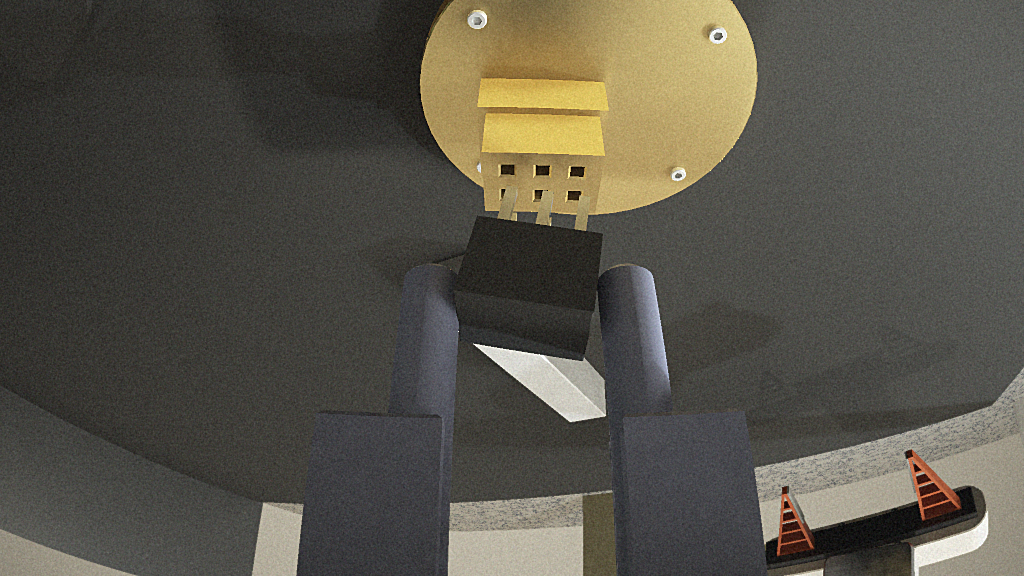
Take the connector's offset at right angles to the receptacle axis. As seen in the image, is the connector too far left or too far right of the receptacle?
Too far right
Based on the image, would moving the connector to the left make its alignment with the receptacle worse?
No
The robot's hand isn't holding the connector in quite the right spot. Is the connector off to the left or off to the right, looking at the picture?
It's off to the right.
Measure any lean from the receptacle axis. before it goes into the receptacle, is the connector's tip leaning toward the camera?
no
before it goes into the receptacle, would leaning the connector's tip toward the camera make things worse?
no
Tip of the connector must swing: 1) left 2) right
1
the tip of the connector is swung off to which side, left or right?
right
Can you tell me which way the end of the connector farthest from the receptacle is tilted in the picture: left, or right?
Left
